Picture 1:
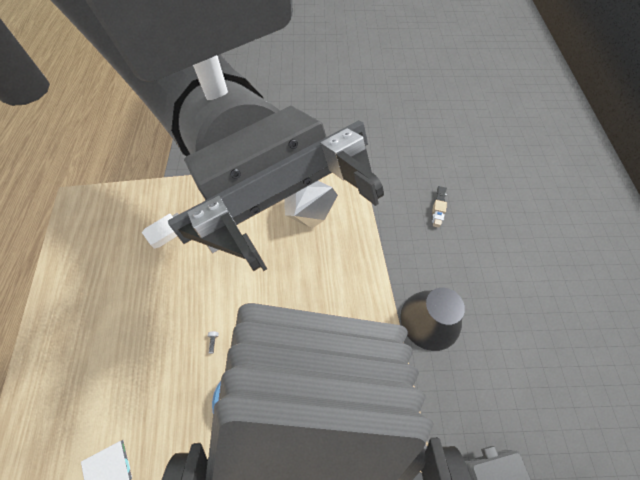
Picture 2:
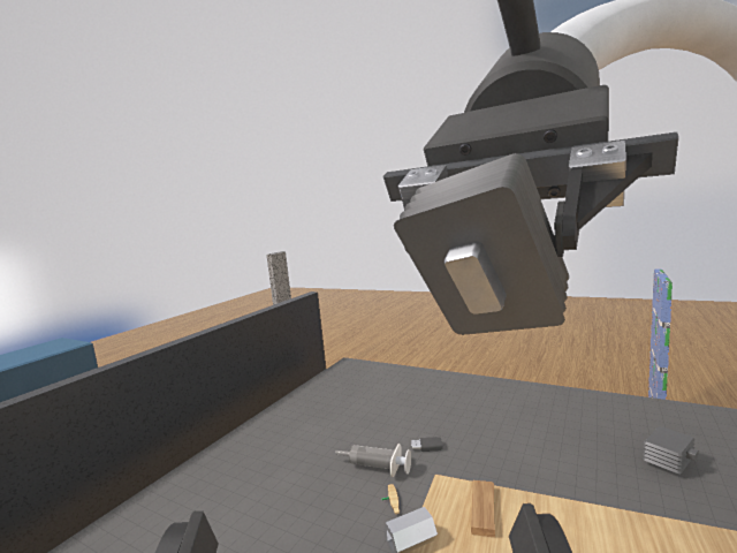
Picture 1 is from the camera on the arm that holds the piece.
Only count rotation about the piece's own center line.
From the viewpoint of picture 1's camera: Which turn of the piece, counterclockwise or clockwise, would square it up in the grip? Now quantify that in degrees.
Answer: 13° counterclockwise
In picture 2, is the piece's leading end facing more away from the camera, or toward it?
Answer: toward
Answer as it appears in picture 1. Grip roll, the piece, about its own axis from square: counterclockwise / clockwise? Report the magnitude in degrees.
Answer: 13° clockwise
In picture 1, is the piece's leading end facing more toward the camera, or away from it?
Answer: away
